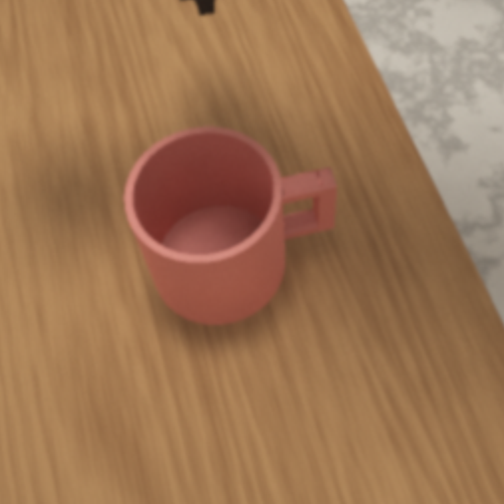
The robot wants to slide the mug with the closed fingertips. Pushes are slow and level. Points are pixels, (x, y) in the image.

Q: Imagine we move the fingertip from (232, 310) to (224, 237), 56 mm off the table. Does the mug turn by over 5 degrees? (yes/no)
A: no
